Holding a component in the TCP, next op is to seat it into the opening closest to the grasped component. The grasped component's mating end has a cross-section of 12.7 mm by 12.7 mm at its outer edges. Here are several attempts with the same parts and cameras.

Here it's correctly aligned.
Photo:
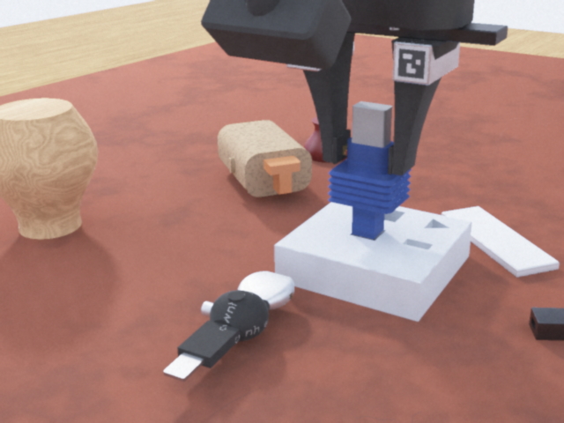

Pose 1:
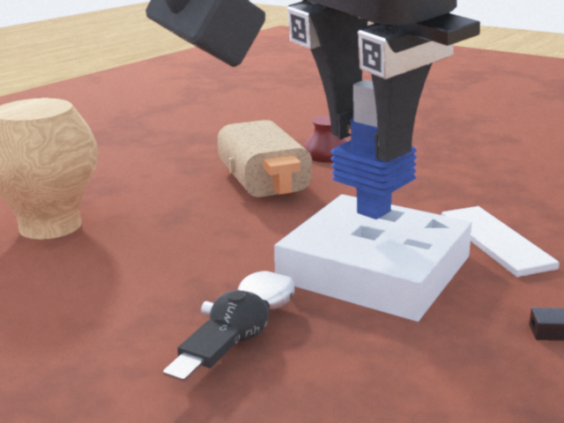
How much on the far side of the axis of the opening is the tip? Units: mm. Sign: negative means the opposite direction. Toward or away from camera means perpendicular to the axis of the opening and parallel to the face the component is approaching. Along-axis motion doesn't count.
0.7

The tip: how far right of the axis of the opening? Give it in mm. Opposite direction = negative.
2.8

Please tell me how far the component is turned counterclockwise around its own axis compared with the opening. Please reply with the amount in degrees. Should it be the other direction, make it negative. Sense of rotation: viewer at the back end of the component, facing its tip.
-13
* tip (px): [374, 212]

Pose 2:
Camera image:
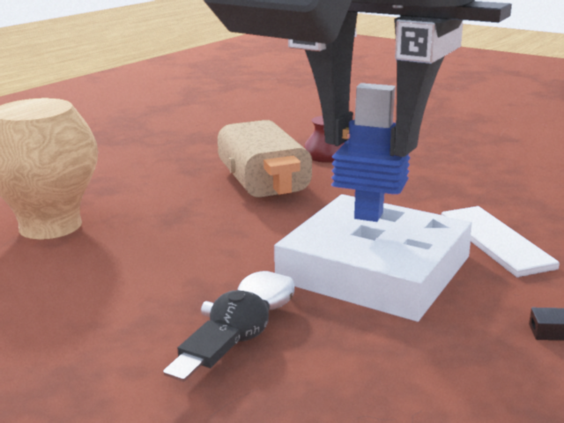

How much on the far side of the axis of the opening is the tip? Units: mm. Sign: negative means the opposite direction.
-0.3

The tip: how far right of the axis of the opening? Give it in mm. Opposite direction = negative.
0.1

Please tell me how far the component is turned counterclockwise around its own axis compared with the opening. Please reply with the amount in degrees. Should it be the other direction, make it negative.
12
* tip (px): [368, 216]

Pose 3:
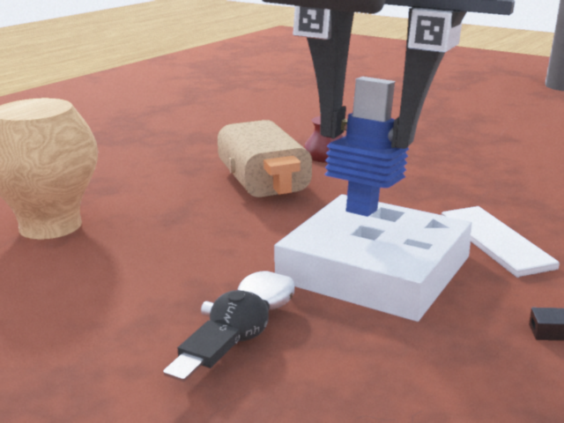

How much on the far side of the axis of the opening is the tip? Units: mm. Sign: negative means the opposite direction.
0.5

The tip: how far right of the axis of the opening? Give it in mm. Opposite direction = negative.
-3.6

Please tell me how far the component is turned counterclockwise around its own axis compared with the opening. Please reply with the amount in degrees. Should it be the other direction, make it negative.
2
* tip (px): [361, 211]

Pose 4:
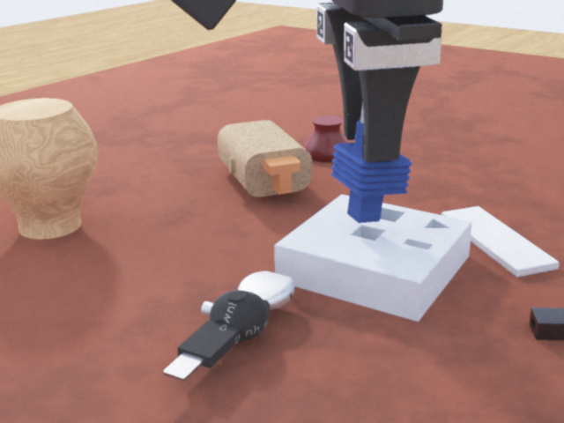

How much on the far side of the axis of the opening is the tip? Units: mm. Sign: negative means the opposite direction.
1.0

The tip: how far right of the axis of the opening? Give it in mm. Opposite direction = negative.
-2.7
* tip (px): [363, 218]

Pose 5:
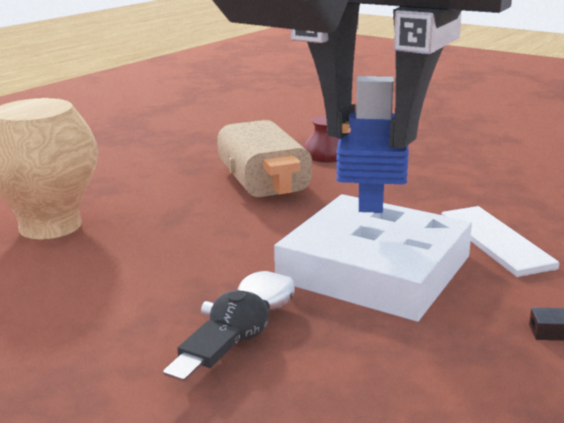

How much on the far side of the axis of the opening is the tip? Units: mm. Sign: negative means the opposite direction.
2.6

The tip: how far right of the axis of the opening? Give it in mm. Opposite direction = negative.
1.0

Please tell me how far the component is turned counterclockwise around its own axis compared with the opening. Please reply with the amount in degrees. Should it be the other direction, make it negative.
23
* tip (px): [370, 208]

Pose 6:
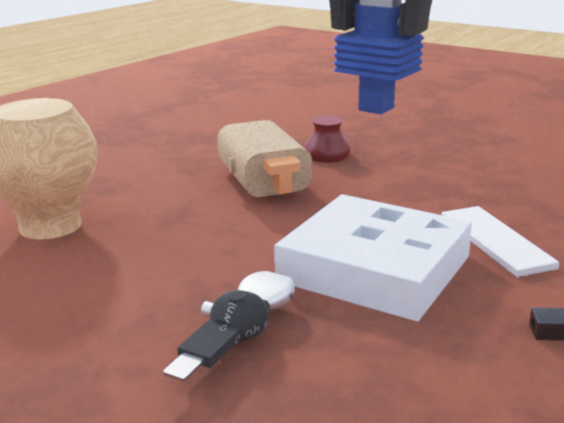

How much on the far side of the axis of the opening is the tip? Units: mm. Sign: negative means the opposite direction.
-0.9

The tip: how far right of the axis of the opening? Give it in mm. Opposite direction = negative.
1.8

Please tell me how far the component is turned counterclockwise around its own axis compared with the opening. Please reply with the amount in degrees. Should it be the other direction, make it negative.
-5
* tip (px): [376, 109]

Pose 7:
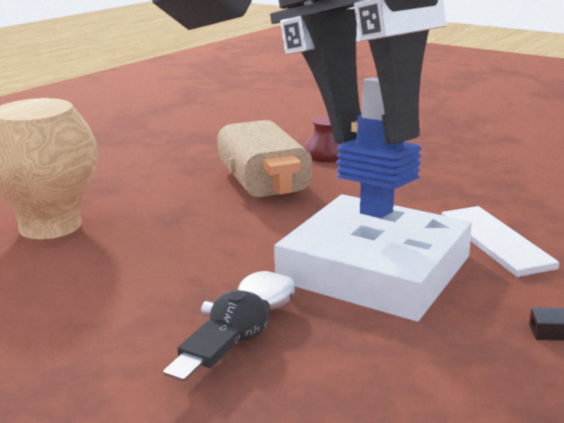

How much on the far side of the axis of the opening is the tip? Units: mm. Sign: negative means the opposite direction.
-1.9

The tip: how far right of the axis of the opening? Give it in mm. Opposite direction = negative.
4.0

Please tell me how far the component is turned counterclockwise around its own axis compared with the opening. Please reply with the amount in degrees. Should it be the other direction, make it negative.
-6
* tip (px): [376, 213]
